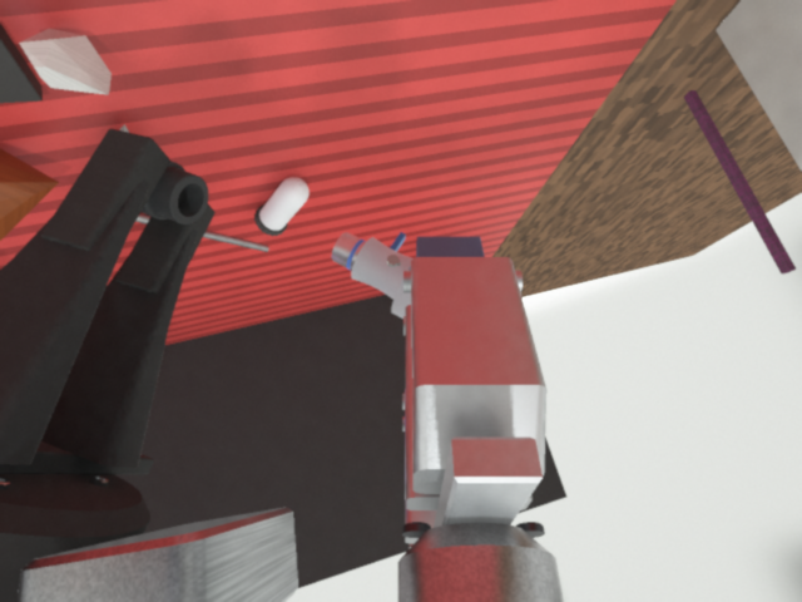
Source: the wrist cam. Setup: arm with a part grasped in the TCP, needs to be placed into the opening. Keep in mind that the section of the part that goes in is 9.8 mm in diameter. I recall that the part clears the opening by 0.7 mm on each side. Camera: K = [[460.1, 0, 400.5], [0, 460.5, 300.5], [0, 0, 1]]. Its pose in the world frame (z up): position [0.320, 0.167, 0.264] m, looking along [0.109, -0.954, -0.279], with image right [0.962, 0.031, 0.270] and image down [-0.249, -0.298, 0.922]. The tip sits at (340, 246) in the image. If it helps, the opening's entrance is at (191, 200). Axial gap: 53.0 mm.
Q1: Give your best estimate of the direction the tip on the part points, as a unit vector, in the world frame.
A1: [-0.71, -0.04, -0.70]
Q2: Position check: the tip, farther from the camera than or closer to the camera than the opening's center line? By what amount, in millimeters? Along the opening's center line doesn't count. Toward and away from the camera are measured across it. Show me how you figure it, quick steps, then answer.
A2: Tip at (340, 246), opening at (191, 200)
Gap along the axis ≈ 53.0 mm
Pushed straight in, it lands at (200, 192)
Its miss has a component of 6.4 px farther from the camera
Scale that way ≈ 2.21 px/mm
Offset = 6.4 / 2.21 = 2.9 mm
=> farther, 2.9 mm
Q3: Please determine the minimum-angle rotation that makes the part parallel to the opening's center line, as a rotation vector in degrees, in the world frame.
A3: [-5, 4, 4]
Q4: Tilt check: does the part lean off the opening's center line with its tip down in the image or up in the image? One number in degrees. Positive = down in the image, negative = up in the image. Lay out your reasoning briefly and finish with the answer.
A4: Tip at (340, 246)
20 mm back along its center line: (397, 275)
If it were straight, that would be at (399, 269)
The difference has a component of 7.0 px down in the image
At about 3.41 px/mm, that's 7.0 / 3.41 = 2.1 mm
Its back end leans asin(2.1 / 20) = 6° that way, so its tip points up in the image
=> -6
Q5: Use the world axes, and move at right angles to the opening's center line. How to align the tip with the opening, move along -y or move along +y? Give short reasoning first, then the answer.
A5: Move down in the image ≈ 3.5 mm, along [-0.57, -0.34, 0.75]
Move farther from the camera ≈ -2.9 mm, along [0.33, -0.93, -0.17]
y: 3.5 × -0.34 + -2.9 × -0.93 = 1.5 mm
=> +y
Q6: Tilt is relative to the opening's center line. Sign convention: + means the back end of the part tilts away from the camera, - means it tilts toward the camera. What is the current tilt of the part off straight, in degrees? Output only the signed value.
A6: +4
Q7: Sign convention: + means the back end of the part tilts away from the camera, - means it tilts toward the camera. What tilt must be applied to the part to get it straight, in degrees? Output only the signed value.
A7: -4
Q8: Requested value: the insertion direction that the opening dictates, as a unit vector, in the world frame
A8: [-0.75, -0.15, -0.64]
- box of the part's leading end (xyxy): [331, 232, 348, 260]
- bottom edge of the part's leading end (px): (333, 260)
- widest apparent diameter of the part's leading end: 31 px
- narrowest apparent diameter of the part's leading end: 10 px
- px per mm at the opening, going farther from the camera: 2.2
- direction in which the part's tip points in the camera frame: [-0.87, -0.46, 0.16]
